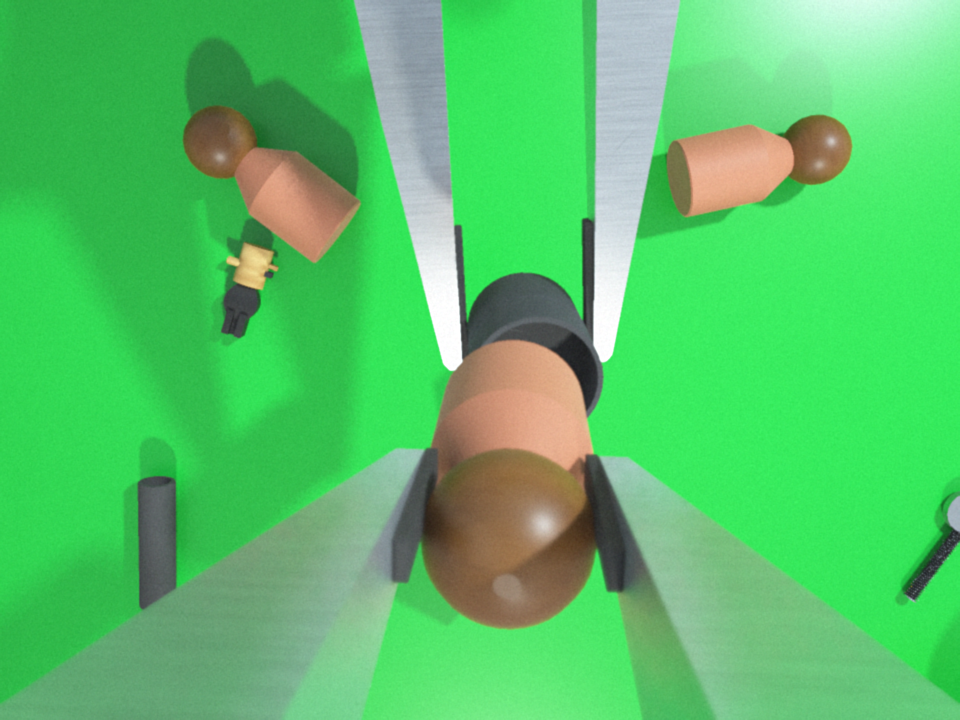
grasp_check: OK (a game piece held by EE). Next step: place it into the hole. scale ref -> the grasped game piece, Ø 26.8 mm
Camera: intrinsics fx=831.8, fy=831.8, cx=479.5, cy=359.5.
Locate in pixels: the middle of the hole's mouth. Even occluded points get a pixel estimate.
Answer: (536,381)
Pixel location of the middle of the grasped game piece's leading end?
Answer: (512,406)
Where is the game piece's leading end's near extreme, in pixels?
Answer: (499,343)
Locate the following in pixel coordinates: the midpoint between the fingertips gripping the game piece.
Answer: (510,467)
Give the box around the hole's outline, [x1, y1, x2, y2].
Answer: [475, 322, 598, 436]
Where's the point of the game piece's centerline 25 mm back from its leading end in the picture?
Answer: (511,461)
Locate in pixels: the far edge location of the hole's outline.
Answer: (548,435)
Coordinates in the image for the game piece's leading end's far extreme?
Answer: (525,466)
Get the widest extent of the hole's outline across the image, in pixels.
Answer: 123
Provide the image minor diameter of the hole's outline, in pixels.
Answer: 113
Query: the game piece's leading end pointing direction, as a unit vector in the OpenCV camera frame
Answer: [0.05, -0.31, 0.95]
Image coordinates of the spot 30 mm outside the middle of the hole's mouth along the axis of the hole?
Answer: (552,439)
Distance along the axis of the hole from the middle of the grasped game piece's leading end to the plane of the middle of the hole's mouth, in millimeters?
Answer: 23.2 mm
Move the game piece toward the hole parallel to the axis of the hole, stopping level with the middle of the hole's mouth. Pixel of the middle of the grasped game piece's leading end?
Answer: (505,364)
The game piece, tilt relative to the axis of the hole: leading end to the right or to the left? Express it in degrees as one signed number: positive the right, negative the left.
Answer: 4
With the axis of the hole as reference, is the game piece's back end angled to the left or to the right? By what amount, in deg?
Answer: 4° left
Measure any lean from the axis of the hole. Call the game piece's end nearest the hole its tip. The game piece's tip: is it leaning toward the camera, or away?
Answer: away
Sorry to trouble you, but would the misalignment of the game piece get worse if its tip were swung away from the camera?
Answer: Yes
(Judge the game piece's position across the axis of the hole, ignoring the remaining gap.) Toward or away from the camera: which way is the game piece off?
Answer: Toward the camera
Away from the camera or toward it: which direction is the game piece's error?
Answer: Toward the camera.
